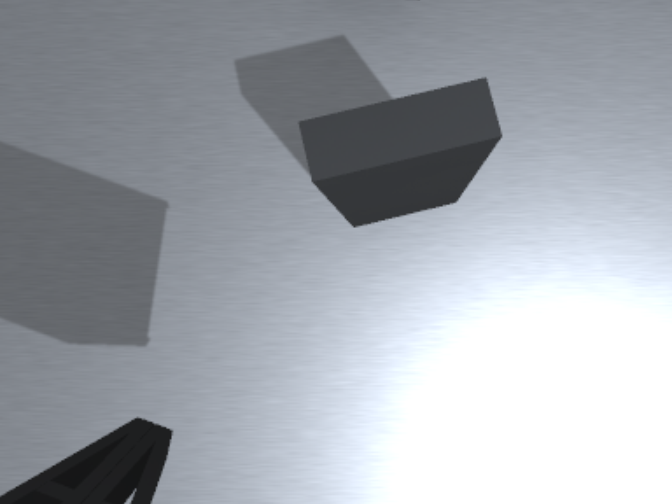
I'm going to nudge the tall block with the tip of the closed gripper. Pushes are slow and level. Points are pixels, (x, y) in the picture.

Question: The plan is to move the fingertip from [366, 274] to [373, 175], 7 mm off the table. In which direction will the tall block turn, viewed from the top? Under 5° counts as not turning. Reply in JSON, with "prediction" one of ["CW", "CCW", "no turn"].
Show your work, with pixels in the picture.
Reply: In the picture, it goes mostly up.
The center of mass is at [400, 174]. Projected to the push's height, it's at [400, 196].
The push's line passes left of the center of mass.
Pushing up, left of the center of mass, turns it clockwise.
Answer: {"prediction": "CW"}
